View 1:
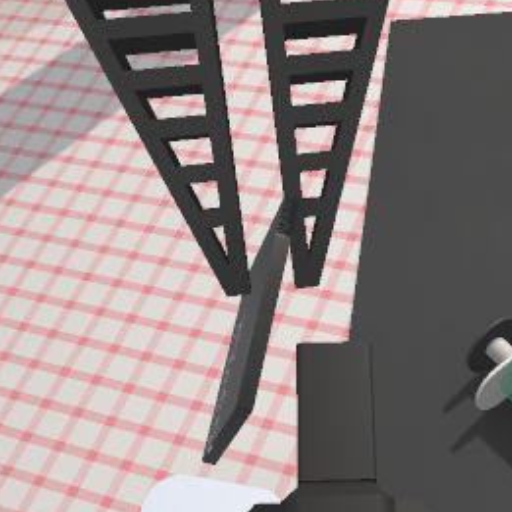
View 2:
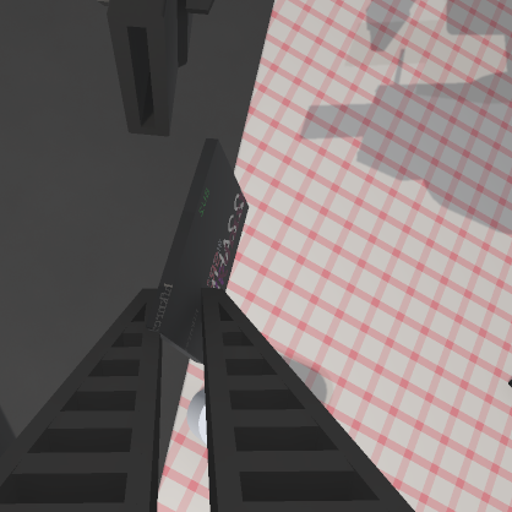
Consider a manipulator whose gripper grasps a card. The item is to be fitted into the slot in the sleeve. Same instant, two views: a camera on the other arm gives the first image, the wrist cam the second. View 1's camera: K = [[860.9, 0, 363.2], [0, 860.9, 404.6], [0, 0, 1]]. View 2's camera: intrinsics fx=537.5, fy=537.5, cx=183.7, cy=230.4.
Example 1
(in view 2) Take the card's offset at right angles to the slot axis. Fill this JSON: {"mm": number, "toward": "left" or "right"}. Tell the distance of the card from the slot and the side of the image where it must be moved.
{"mm": 16, "toward": "left"}
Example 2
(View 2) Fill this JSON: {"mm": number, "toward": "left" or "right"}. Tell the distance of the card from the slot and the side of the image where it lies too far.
{"mm": 16, "toward": "right"}
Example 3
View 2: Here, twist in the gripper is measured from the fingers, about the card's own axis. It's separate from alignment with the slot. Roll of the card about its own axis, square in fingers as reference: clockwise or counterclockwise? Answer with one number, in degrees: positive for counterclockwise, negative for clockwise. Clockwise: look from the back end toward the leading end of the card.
19
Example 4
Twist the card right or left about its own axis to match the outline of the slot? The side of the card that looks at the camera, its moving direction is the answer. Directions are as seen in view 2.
right
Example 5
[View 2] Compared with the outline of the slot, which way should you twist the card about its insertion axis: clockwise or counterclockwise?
Twist it clockwise.
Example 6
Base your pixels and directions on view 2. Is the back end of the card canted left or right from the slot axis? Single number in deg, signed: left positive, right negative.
11
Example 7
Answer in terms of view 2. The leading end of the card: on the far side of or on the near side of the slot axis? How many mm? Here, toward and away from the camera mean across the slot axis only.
19 mm to the far side
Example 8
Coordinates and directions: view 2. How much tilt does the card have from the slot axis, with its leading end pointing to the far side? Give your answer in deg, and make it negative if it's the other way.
-1
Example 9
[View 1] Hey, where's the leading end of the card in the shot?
(224, 439)
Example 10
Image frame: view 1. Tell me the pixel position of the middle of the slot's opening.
(335, 403)
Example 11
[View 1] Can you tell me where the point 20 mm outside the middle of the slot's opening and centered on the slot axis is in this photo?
(331, 250)
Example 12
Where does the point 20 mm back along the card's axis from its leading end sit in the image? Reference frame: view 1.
(254, 310)
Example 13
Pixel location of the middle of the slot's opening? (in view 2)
(143, 84)
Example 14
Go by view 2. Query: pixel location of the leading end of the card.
(230, 175)
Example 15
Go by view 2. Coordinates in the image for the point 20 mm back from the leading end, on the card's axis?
(199, 278)
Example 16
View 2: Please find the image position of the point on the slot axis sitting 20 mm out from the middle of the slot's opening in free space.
(124, 208)
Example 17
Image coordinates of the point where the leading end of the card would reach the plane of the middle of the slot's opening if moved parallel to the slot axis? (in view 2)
(231, 156)
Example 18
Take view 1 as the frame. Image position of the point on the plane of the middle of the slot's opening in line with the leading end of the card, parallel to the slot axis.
(223, 465)
